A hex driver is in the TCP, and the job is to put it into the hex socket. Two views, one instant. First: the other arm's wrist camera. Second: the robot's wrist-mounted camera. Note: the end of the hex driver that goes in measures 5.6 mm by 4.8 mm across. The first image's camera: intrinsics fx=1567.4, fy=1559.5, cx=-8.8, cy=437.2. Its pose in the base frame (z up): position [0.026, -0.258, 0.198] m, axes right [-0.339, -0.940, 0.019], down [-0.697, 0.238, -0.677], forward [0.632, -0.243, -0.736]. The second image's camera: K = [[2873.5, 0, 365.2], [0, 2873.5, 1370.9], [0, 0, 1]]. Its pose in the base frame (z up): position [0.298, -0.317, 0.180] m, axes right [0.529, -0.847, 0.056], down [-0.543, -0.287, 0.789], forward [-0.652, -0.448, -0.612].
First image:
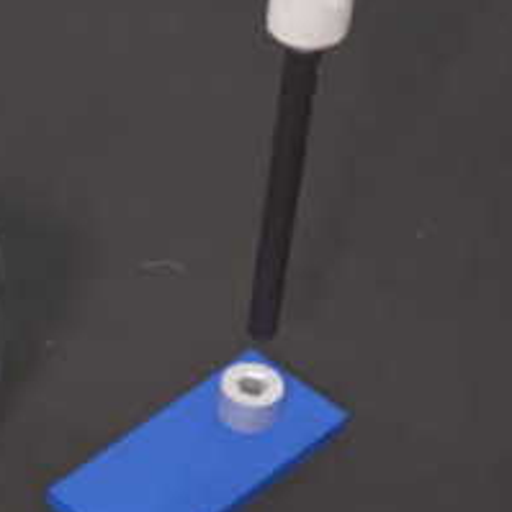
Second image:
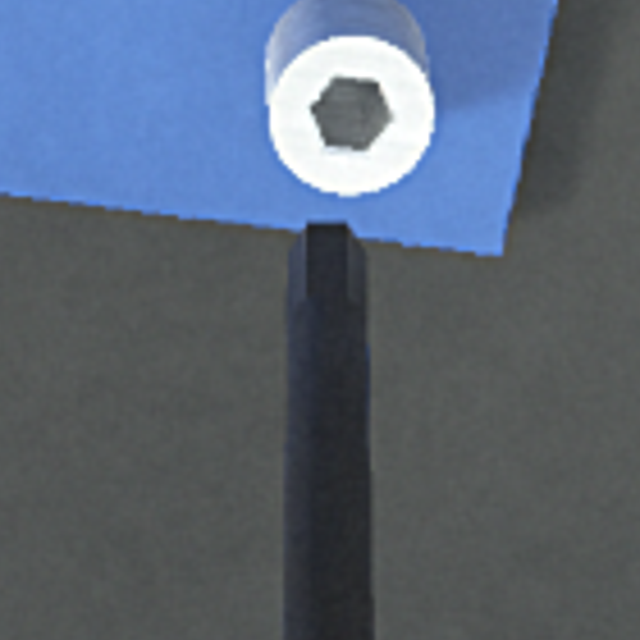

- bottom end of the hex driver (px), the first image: (261, 333)
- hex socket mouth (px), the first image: (252, 384)
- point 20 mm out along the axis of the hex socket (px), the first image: (267, 309)
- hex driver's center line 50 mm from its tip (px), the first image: (293, 116)
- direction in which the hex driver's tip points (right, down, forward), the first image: [0.02, 0.66, 0.75]
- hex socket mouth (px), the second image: (351, 116)
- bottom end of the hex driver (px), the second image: (327, 252)
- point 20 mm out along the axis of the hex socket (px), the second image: (367, 268)
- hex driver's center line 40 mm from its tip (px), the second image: (328, 602)
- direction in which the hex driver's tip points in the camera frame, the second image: [-0.01, -0.78, 0.63]
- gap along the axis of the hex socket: 16.3 mm
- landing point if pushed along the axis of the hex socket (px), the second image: (316, 129)
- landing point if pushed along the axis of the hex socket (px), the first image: (249, 393)
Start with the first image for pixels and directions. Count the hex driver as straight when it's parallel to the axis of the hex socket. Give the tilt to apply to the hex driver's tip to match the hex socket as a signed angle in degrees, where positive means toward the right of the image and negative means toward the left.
-2°
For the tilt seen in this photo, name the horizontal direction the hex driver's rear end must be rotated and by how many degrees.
Right, 2°
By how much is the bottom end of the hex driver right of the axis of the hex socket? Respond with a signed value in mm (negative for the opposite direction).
-0.2
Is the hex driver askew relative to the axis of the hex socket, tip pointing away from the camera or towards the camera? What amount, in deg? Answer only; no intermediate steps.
away, 2 degrees
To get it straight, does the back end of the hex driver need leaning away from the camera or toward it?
Away from the camera
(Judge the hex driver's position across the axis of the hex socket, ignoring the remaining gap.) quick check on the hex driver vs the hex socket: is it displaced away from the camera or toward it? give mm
toward the camera, 2.7 mm
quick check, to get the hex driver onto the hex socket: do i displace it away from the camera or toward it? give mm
away from the camera, 2.7 mm
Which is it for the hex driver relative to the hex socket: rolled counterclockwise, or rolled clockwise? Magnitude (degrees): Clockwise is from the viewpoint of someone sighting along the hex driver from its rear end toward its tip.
counterclockwise, 9 degrees
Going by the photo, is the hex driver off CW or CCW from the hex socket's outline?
It's off 9° CCW.
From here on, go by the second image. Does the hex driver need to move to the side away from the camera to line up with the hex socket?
No
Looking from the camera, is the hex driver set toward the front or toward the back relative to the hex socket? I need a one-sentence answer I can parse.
It is set toward the back.
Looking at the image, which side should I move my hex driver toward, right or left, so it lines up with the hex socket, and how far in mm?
Right, 2.6 mm
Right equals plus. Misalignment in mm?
-2.6 mm
